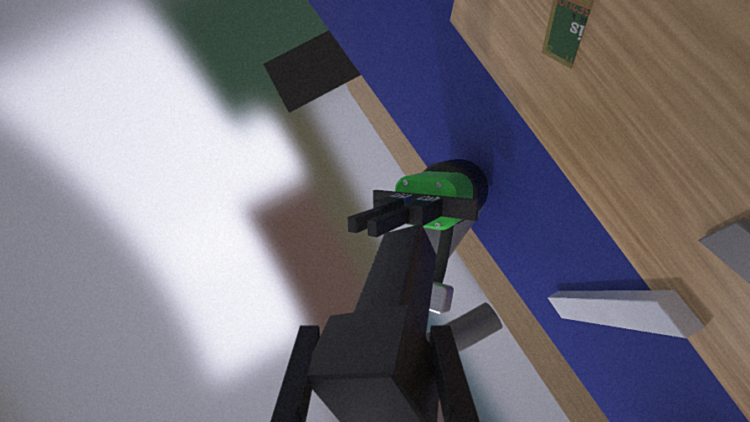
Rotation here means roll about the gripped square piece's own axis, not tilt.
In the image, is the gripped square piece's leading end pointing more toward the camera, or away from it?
Away
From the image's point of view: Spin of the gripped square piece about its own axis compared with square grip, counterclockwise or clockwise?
Counterclockwise
